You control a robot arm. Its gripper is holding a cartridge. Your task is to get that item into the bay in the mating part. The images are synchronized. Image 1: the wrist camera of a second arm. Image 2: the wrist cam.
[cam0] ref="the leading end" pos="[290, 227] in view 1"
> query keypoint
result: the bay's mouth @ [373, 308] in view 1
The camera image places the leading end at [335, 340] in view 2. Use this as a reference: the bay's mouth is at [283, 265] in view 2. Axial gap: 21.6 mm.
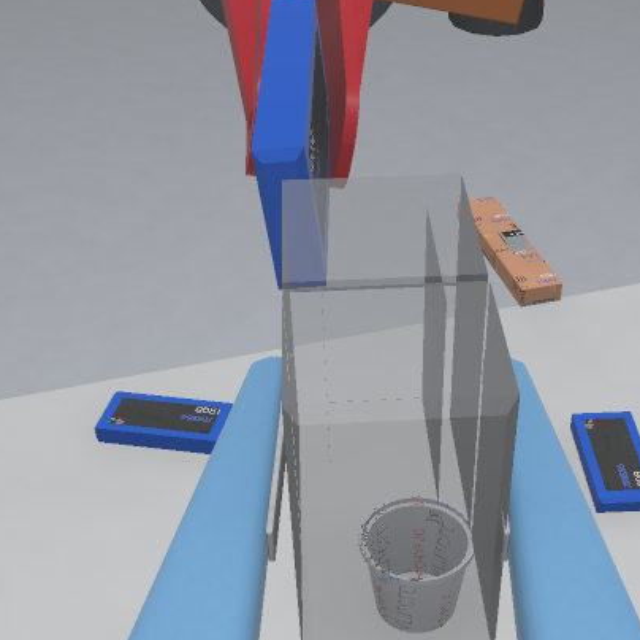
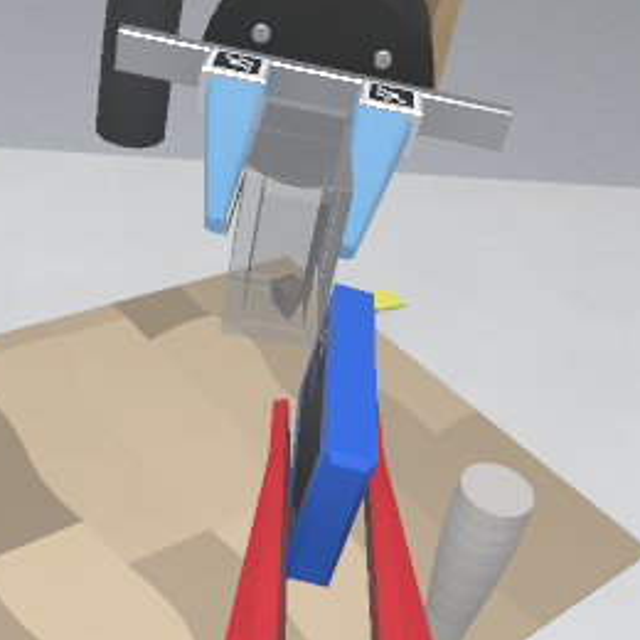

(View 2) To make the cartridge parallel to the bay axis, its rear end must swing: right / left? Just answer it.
Right
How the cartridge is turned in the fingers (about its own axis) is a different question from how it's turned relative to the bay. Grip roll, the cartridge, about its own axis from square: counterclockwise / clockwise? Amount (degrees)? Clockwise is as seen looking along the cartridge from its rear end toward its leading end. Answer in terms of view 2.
17° clockwise
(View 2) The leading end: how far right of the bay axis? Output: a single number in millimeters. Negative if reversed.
10
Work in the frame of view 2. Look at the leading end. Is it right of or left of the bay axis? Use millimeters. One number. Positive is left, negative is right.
-10
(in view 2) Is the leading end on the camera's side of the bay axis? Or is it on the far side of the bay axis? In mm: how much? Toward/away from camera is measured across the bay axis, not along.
3 mm to the far side
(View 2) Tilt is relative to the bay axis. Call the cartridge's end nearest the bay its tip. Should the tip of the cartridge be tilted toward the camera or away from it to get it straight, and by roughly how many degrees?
Toward the camera, 4°
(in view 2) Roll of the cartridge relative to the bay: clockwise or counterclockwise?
Clockwise
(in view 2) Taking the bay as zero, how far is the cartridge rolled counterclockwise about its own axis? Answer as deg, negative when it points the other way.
-5
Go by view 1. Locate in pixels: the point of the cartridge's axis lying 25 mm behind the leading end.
[297, 134]
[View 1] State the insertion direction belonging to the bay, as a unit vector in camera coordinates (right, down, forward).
[0.07, 0.64, -0.77]
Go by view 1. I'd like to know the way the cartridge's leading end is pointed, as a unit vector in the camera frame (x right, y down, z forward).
[0.02, 0.69, -0.72]
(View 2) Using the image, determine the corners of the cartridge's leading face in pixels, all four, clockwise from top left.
[340, 287], [365, 294], [331, 390], [307, 384]
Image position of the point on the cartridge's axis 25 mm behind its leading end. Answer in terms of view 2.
[331, 420]
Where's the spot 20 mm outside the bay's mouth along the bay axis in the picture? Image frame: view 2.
[280, 322]
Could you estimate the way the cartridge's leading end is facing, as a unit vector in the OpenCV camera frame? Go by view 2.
[0.04, -0.48, 0.88]
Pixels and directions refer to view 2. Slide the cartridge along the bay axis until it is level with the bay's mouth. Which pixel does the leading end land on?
[334, 278]
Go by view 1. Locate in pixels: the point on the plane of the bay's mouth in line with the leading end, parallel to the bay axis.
[291, 318]
